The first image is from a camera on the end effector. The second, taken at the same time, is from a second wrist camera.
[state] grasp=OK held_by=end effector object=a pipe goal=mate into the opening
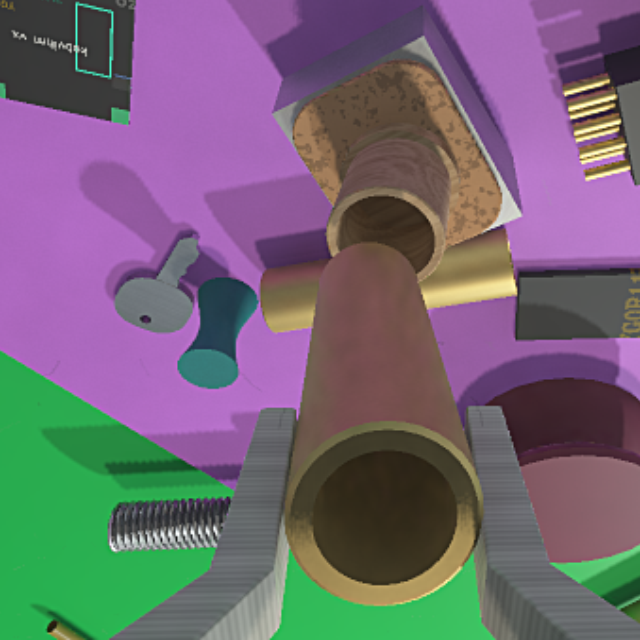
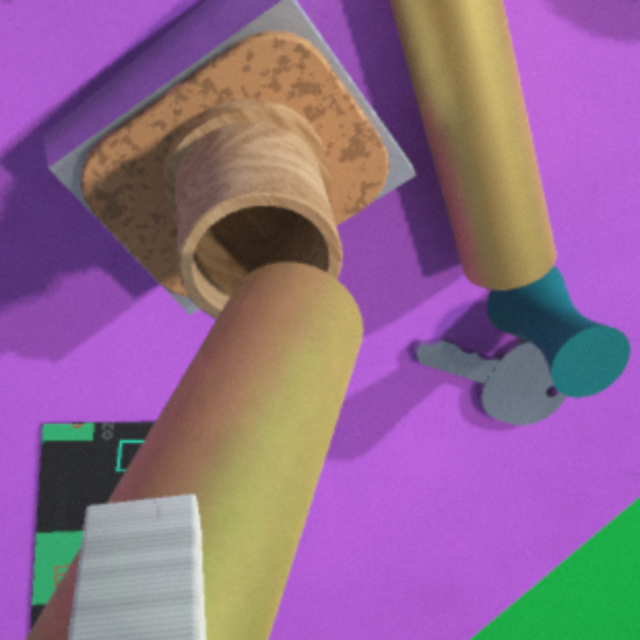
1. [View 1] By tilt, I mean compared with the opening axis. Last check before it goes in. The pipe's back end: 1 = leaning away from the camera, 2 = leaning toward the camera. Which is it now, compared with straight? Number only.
2

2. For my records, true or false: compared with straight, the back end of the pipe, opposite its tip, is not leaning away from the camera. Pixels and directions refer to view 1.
True

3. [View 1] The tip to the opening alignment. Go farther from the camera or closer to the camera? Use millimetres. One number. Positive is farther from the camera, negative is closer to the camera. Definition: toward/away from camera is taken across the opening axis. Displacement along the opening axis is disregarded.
-4

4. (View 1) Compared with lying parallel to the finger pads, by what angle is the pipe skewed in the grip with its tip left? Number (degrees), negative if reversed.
2

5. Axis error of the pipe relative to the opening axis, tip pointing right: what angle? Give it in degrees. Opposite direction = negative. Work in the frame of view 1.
-6
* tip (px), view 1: (368, 291)
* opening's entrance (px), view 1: (385, 239)
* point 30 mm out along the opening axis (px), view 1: (363, 323)
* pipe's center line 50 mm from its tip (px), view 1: (376, 396)
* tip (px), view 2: (293, 324)
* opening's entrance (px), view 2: (260, 264)
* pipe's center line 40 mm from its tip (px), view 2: (221, 486)
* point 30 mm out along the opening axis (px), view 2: (280, 385)
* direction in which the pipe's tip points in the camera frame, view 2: [0.29, -0.43, 0.85]
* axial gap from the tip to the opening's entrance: 15 mm
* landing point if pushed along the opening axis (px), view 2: (282, 269)
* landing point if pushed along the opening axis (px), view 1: (378, 252)
